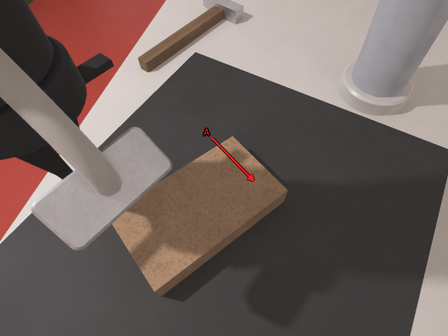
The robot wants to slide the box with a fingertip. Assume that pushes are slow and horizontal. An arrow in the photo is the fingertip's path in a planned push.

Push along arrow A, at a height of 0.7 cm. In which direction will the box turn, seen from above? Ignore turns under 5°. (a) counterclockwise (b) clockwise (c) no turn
b
